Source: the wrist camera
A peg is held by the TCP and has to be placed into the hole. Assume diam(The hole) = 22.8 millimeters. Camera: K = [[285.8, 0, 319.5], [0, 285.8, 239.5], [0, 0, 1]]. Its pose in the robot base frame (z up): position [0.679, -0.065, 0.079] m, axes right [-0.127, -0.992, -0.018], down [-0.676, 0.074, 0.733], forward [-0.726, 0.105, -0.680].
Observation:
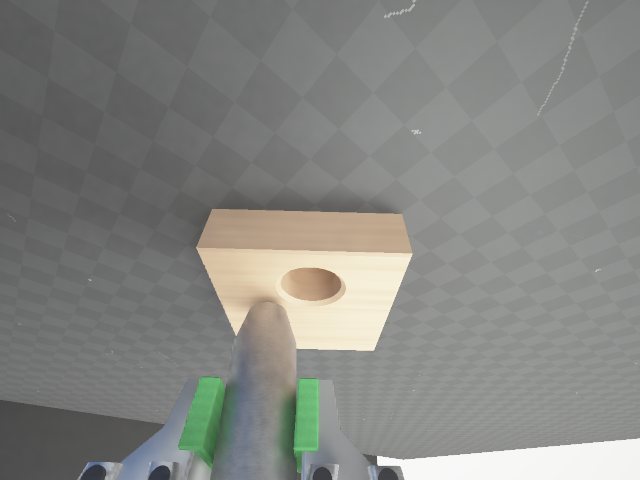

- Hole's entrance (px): (310, 288)
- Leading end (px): (267, 313)
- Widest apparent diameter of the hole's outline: 61 px
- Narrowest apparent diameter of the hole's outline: 34 px
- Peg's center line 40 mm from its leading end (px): (258, 433)
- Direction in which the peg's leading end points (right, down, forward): [-0.06, -0.67, 0.74]
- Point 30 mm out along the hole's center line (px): (306, 373)
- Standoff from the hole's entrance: 4 mm
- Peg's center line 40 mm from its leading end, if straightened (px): (248, 436)
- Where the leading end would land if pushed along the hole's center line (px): (269, 303)

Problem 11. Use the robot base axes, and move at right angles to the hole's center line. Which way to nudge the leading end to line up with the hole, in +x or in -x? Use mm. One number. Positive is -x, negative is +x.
-9

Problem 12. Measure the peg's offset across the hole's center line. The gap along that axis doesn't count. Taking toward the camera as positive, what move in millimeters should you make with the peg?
13 mm

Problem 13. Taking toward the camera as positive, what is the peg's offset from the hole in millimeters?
-13 mm

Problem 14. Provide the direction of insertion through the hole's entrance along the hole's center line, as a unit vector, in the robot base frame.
[0.00, 0.00, -1.00]

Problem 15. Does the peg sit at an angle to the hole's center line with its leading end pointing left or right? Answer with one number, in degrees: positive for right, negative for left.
-4.0

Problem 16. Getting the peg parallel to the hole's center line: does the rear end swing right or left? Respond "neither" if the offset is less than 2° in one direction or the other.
Left

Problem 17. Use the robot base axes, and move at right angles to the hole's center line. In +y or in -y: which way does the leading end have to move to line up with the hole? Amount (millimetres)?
-y, 18 mm

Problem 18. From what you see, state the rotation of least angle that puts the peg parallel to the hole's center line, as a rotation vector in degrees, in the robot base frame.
[-5, -4, 0]

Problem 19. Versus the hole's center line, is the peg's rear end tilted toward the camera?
Yes

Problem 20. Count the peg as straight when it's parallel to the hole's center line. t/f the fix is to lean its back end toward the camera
false
